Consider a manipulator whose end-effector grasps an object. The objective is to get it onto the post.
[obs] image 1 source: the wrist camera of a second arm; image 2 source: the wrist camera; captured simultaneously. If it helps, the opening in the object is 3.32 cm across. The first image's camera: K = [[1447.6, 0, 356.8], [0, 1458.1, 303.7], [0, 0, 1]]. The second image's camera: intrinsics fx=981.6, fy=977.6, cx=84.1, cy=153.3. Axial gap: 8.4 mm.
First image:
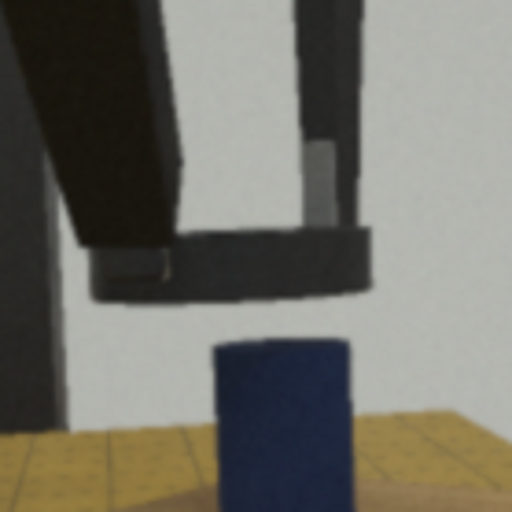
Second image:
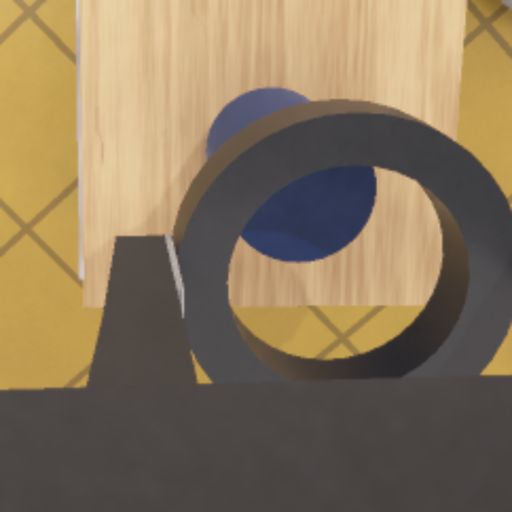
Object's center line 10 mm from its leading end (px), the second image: (347, 280)
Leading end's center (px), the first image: (232, 294)
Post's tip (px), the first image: (281, 343)
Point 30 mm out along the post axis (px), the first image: (274, 164)
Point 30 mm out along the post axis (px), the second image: (349, 254)
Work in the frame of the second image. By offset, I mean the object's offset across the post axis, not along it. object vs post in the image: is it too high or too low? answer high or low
low
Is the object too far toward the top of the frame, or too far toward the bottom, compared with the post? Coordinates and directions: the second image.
Too far toward the bottom
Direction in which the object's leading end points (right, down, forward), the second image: [0.01, -0.23, 0.97]
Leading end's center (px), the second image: (330, 256)
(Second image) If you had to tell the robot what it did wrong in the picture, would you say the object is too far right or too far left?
I'd say it's too far right.
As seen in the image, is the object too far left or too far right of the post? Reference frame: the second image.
Too far right
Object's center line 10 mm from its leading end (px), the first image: (230, 235)
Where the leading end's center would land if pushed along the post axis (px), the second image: (318, 238)
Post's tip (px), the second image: (301, 191)
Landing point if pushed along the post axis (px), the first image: (234, 344)
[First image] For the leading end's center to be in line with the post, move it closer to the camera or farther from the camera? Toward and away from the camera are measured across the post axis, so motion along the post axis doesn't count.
Closer
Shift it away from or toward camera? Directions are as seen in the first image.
Toward
